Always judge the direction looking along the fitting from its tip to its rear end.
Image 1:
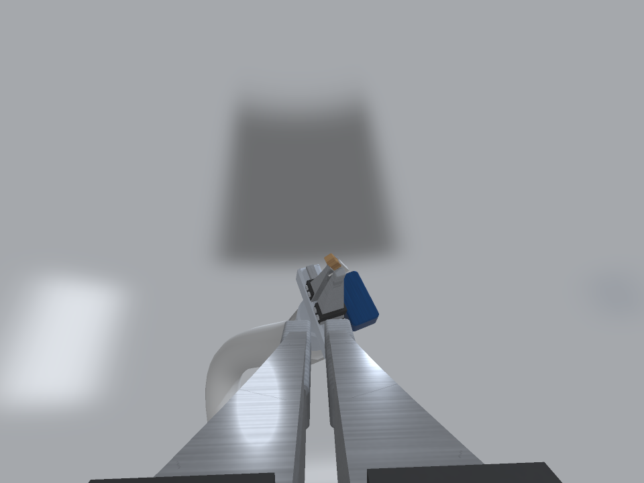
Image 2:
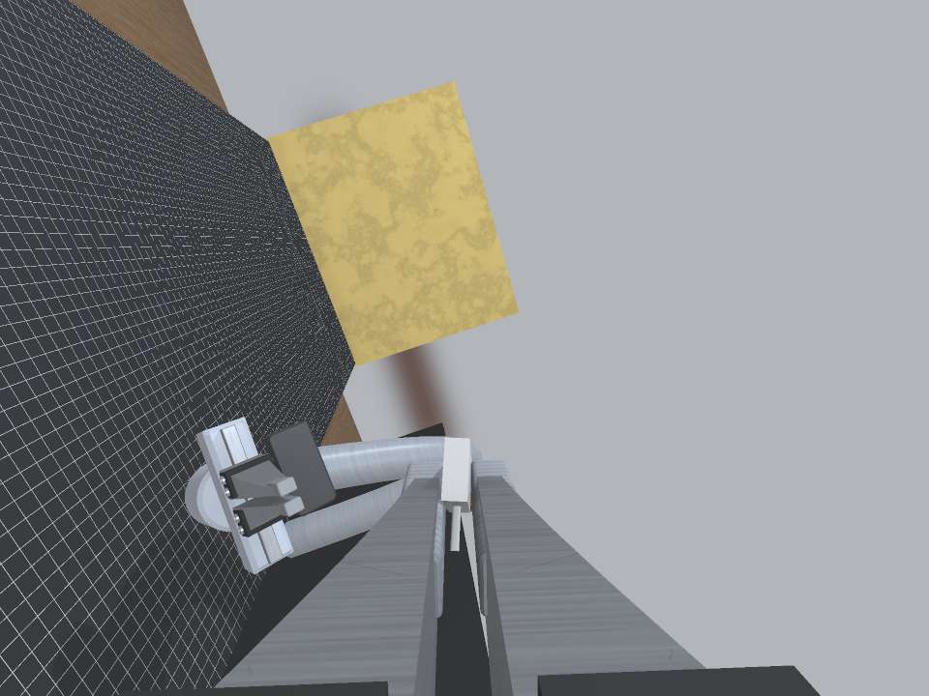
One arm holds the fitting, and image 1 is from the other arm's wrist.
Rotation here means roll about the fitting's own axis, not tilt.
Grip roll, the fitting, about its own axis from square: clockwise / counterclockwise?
counterclockwise
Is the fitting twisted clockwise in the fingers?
no
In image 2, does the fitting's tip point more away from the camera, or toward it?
away
